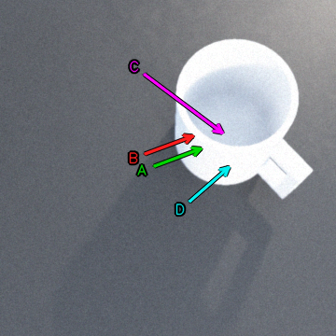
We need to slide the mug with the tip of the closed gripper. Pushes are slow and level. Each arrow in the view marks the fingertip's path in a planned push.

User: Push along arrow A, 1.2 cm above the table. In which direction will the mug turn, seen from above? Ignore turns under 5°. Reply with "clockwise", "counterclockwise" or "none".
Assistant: none
